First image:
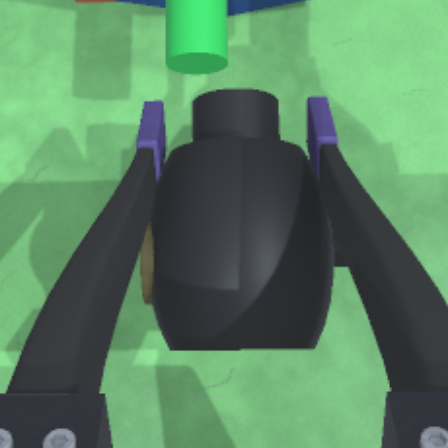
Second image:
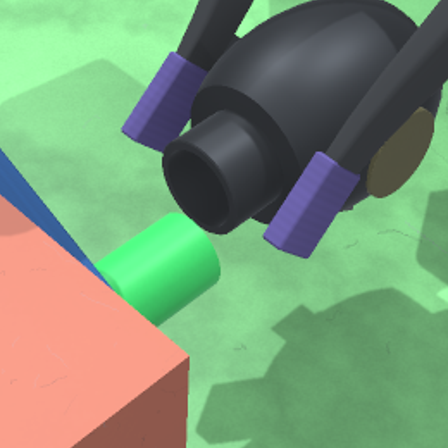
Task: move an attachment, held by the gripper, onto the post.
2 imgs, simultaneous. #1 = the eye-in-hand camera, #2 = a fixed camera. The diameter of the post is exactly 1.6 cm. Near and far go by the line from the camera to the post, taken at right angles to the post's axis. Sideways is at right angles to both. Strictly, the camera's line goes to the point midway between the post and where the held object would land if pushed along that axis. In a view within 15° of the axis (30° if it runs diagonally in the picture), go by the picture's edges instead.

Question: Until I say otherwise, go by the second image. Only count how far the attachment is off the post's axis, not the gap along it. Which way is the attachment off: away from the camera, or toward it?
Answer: away
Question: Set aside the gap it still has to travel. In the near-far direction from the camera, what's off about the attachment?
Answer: It's too far from the camera.
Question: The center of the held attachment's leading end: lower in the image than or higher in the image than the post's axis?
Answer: Higher
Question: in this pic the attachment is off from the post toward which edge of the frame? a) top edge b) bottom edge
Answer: a
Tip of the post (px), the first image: [196, 63]
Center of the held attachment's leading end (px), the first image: [235, 101]
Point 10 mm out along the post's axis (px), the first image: [197, 101]
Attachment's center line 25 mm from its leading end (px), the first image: [237, 202]
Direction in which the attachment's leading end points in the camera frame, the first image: [-0.01, -0.94, 0.34]
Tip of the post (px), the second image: [190, 249]
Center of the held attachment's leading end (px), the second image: [197, 188]
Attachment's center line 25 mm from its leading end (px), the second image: [284, 130]
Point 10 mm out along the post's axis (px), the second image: [227, 223]
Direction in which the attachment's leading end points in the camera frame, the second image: [-0.70, 0.42, -0.57]
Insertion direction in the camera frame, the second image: [-0.70, 0.42, -0.57]
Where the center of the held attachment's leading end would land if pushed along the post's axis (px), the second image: [156, 216]
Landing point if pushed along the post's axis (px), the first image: [233, 60]
